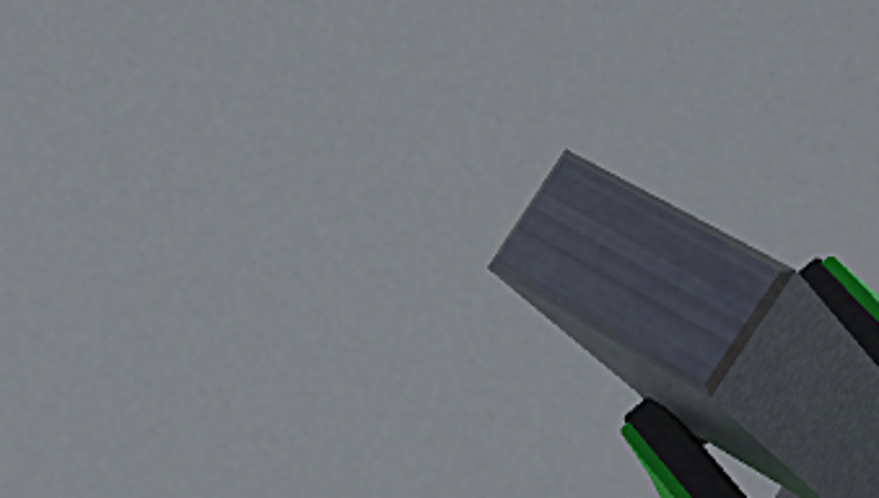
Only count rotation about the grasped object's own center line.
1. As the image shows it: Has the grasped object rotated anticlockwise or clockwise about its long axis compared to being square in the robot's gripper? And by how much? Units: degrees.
anticlockwise, 17°
